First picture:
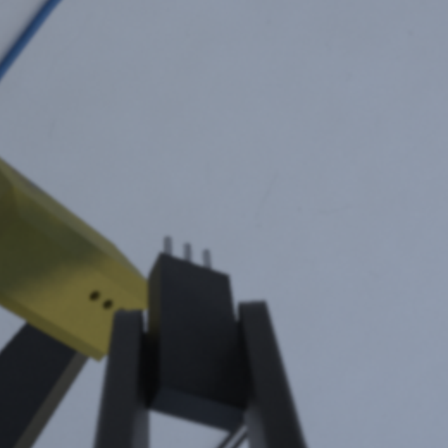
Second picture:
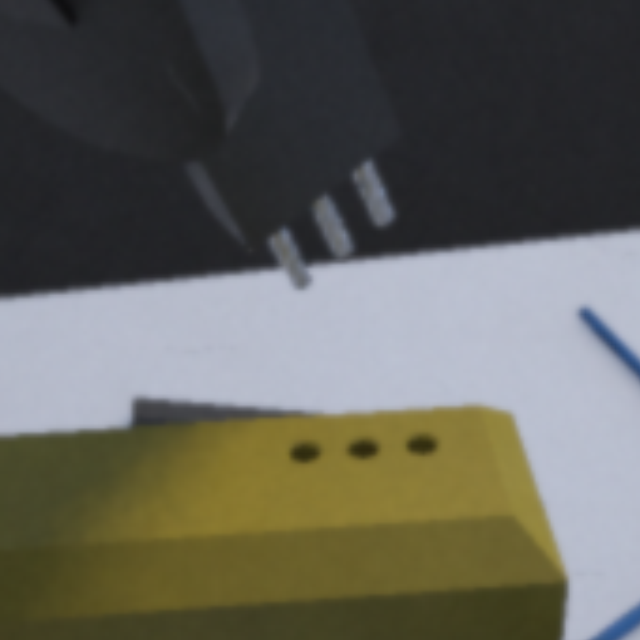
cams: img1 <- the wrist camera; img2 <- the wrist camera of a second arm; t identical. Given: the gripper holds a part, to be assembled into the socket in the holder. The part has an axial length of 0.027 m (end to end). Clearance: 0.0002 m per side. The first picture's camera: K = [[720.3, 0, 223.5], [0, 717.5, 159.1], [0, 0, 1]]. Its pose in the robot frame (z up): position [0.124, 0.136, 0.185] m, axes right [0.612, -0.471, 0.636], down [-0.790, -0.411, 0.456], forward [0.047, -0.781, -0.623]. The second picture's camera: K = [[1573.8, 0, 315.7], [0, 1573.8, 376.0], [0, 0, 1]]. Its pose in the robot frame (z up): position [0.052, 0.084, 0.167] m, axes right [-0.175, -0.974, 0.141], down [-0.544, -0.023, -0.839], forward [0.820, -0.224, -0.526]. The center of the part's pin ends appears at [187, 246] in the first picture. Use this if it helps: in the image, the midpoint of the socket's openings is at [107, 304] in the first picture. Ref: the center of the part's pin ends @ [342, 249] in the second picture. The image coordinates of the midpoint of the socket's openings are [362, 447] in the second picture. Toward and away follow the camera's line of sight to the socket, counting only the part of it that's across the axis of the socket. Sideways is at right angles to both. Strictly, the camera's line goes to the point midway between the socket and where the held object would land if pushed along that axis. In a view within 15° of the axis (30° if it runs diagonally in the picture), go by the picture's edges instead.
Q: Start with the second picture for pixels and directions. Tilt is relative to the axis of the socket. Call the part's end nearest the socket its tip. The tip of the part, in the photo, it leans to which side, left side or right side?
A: right
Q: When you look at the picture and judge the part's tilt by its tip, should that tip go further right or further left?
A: The tip should go further left.
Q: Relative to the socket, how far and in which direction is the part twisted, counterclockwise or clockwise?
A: It's twisted 27° counterclockwise.
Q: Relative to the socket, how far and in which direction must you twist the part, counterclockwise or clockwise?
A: Twist it 27° clockwise.
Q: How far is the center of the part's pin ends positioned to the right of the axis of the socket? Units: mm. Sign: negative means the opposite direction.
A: -0.9
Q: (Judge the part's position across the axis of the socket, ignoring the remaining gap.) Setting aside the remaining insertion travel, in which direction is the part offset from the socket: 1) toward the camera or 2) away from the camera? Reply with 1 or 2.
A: 2
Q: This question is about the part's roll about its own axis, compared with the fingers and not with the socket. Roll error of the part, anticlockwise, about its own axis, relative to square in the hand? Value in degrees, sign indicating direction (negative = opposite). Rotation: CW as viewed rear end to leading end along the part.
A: -27
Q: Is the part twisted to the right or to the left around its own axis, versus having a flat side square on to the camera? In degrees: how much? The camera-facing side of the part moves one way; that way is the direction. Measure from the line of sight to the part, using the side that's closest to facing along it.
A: right, 16°
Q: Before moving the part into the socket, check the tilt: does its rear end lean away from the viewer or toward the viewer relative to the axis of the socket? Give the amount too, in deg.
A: toward, 25°
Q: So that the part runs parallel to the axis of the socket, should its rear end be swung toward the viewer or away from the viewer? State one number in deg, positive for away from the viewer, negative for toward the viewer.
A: 25
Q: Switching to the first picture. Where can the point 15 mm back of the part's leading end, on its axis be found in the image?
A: [192, 325]
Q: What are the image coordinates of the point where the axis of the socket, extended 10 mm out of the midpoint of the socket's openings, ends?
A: [146, 352]
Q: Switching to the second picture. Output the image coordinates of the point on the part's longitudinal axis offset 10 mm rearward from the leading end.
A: [278, 117]
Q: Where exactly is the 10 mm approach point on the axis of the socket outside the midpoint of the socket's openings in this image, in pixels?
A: [362, 243]
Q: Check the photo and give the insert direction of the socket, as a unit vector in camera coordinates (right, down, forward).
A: [0.01, 0.83, 0.55]
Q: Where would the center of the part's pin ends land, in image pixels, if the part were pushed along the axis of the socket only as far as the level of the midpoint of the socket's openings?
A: [343, 306]
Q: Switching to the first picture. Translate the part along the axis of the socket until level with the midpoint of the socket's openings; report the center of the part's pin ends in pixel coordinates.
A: [173, 233]
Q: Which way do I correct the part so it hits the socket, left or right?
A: left
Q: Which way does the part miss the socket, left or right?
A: right
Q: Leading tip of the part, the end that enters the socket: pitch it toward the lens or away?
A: Toward the lens
